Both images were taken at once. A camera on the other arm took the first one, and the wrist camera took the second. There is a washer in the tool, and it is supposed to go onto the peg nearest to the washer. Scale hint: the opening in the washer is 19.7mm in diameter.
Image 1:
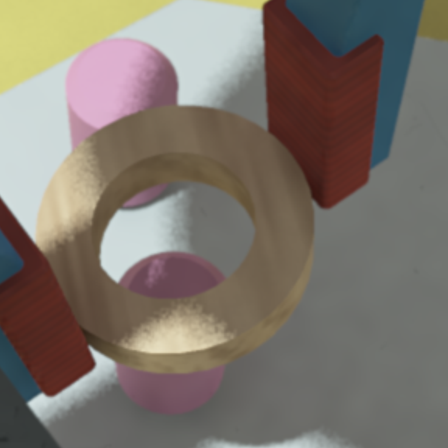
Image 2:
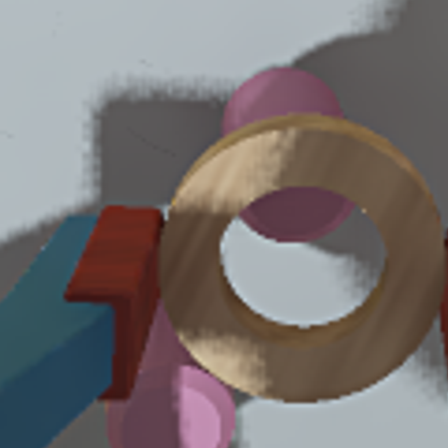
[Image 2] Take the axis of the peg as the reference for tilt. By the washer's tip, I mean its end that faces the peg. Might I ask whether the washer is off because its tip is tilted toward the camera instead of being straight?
No
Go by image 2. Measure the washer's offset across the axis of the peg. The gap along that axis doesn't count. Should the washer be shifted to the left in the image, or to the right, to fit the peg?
It should be shifted to the right.
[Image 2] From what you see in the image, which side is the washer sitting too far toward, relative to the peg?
The left
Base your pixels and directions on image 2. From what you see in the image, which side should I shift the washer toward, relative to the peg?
The right
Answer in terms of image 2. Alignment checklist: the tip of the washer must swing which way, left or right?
left
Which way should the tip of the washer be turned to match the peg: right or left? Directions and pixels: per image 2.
Left
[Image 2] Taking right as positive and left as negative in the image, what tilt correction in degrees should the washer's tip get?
-5°
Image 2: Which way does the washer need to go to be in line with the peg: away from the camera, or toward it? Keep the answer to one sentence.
It needs to go toward the camera.
